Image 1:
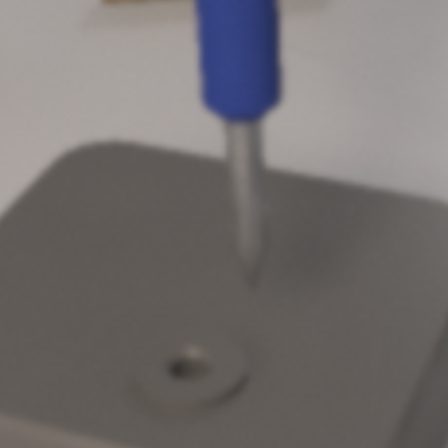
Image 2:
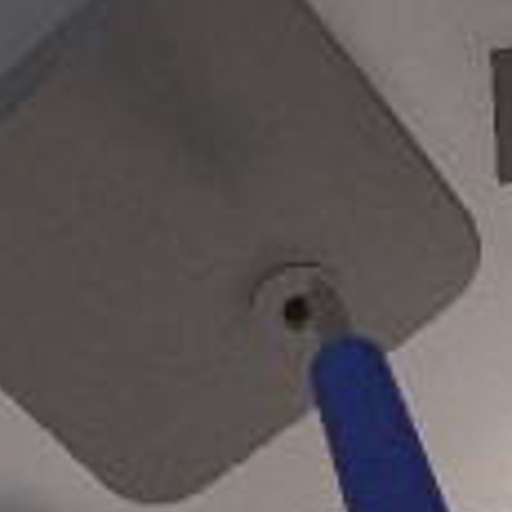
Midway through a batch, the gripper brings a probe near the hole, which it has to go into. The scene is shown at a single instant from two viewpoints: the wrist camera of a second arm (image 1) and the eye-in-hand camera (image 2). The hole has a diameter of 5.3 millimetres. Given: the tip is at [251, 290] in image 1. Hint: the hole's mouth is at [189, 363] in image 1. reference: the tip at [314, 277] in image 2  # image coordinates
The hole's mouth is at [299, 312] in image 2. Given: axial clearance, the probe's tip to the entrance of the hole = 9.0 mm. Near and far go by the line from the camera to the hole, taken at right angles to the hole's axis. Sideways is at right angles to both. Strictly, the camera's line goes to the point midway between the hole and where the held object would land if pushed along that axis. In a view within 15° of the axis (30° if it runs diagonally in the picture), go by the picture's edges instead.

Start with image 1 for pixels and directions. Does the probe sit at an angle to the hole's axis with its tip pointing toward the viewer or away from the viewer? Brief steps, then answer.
Tip at [251, 290]
30 mm back along its center line: [241, 93]
If it were straight, that would be at [247, 98]
The difference has a component of 5.6 px away from the viewer
At about 3.78 px/mm, that's 5.6 / 3.78 = 1.5 mm
Its rear end leans asin(1.5 / 30) = 3° that way, so its tip points toward the viewer
Final answer: Toward
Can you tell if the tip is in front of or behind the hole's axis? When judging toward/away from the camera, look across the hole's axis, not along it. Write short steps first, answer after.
Image 1: tip at [251, 290], hole at [189, 363]
Image 2: tip at [314, 277], hole at [299, 312]
Let g be the gap along the axis, d the offset away from image 1's camera, and s the offset to the right in image 1
s ≈ 9.2 mm
In image 1 it looks 9.7 mm out along the axis: 0.78 g + 0.63 d - 0.02 s = 9.7
In image 2 it looks -3.9 mm out along the axis: 0.48 g - 0.68 d - 0.56 s = -3.9
Solving: g = 9.0 mm, d = 4.5 mm
Final answer: Behind
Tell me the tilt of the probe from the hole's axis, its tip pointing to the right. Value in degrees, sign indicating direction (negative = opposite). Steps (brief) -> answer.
Tip at [251, 290]
30 mm back along its center line: [241, 93]
If it were straight, that would be at [247, 98]
The difference has a component of 5.1 px to the left
At about 7.8 px/mm, that's 5.1 / 7.8 = 0.7 mm
Its rear end leans asin(0.7 / 30) = 1° that way, so its tip points to the right
Final answer: 1
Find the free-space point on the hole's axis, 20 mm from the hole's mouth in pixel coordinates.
[182, 245]
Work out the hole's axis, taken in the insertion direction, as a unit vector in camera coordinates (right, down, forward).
[0.03, 0.82, 0.57]
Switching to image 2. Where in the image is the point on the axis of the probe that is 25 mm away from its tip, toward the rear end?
[343, 355]
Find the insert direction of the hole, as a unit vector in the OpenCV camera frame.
[0.00, -0.42, 0.91]
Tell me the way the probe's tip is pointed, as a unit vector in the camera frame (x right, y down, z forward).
[0.05, -0.42, 0.91]
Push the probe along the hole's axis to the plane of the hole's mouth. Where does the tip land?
[303, 254]
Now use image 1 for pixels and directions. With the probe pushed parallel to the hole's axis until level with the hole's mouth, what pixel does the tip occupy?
[253, 341]
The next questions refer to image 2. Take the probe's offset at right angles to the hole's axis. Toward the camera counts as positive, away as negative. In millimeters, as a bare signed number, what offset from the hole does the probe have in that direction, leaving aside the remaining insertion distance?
9.2
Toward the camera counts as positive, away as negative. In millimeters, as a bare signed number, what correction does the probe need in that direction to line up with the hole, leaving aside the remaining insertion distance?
-9.2
